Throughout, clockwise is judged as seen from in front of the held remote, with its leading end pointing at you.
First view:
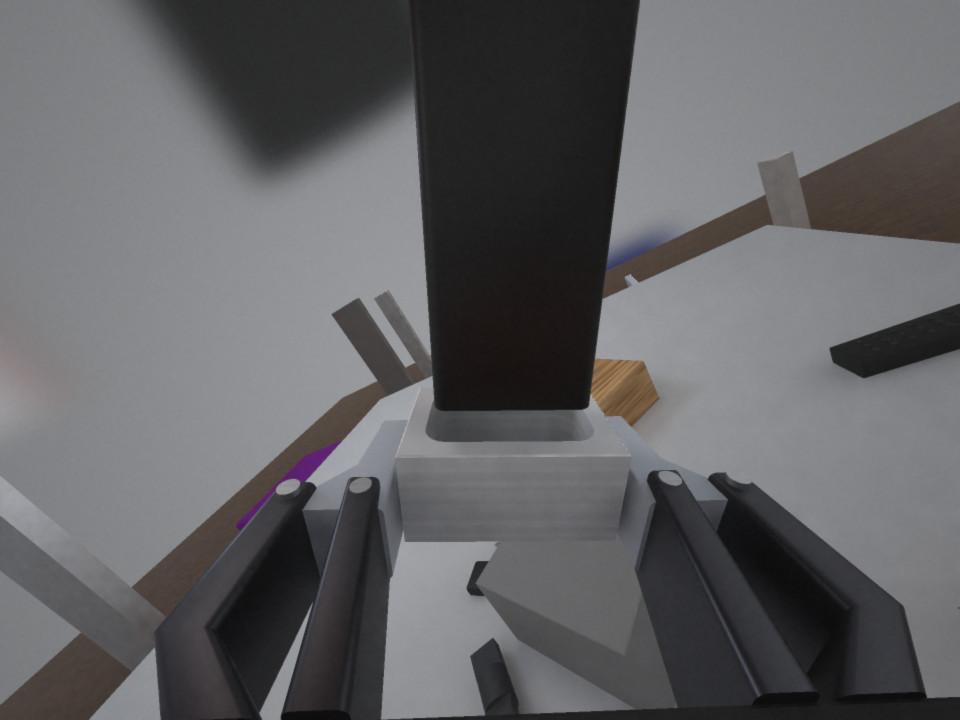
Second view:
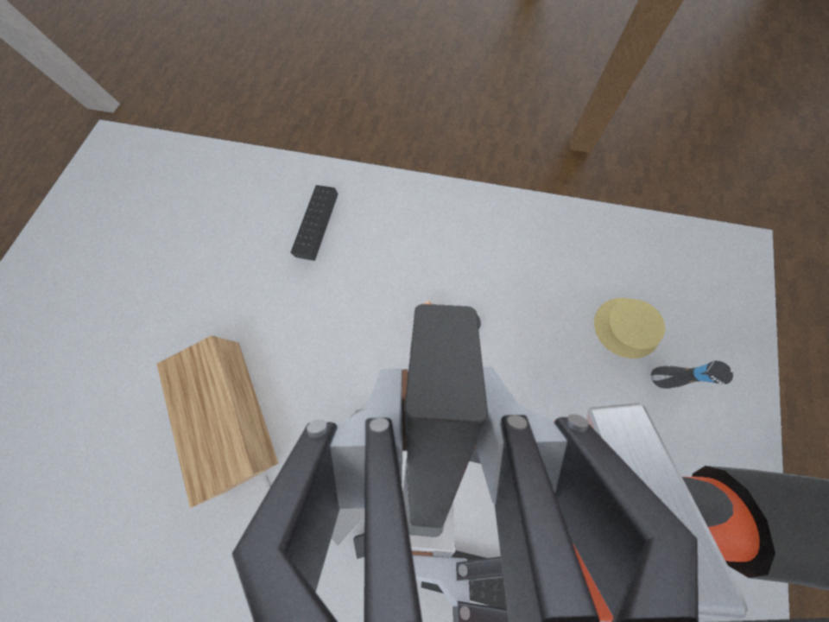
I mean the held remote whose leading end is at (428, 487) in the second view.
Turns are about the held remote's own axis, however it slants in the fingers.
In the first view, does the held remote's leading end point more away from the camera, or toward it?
Away
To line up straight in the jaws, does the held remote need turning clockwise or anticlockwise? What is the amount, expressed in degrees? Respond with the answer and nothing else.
5° clockwise
